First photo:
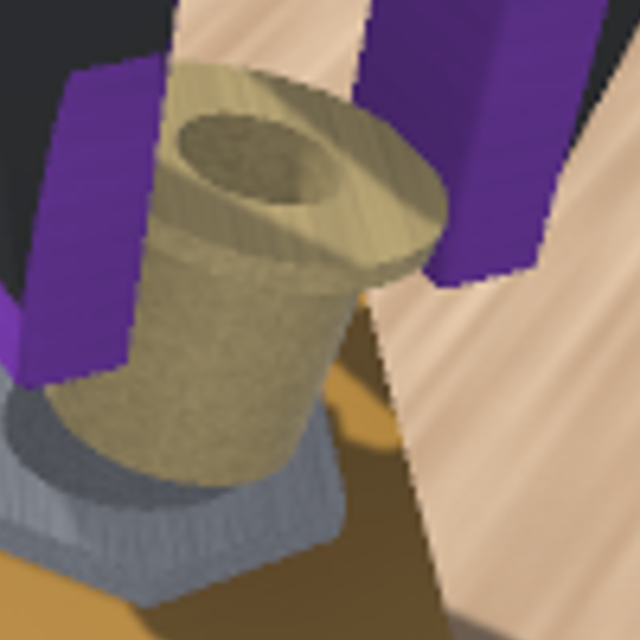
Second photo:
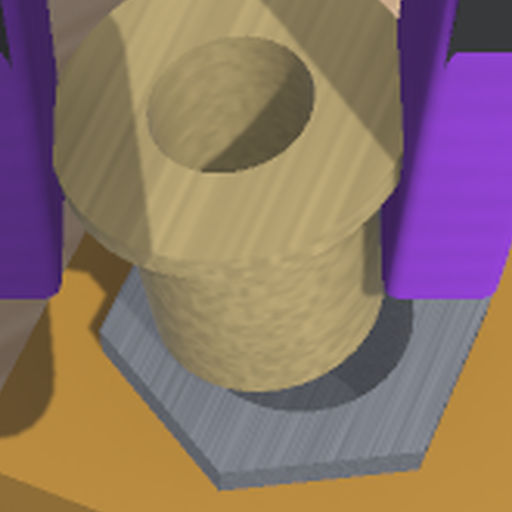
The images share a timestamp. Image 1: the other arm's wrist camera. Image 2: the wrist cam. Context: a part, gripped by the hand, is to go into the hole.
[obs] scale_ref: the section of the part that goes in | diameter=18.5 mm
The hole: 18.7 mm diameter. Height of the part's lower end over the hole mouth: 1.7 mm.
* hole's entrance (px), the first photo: (132, 425)
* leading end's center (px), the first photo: (171, 403)
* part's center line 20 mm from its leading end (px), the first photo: (258, 162)
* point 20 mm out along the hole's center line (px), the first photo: (167, 188)
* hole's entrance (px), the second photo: (297, 309)
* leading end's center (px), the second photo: (267, 291)
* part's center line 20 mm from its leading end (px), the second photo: (230, 106)
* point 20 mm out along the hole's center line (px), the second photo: (317, 136)
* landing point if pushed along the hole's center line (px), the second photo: (266, 303)
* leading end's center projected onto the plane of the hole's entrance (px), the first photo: (168, 422)
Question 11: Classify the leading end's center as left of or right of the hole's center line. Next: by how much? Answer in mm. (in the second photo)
left, 2.6 mm
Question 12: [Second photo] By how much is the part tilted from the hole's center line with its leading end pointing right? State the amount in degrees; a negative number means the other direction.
9.7
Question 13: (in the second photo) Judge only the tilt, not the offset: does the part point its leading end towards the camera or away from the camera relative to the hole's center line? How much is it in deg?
towards, 1.0°
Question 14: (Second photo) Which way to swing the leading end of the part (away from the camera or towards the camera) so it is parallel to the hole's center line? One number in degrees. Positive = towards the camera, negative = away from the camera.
-1.0
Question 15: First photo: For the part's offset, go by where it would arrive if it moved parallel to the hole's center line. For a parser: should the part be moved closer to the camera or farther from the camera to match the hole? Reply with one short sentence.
It should be moved closer to the camera.
